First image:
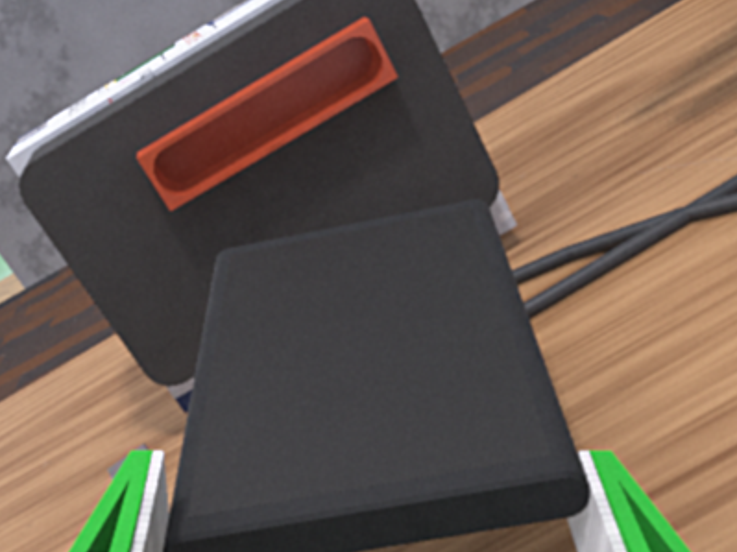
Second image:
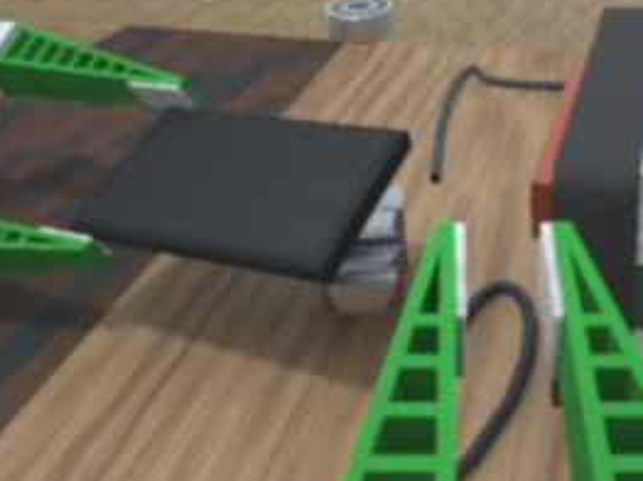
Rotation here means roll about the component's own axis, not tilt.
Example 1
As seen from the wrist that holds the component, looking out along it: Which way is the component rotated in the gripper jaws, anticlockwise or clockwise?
anticlockwise

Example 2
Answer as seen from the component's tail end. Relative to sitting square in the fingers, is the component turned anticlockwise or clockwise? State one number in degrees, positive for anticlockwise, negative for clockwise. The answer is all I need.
12

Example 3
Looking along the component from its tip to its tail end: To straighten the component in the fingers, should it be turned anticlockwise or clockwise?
anticlockwise
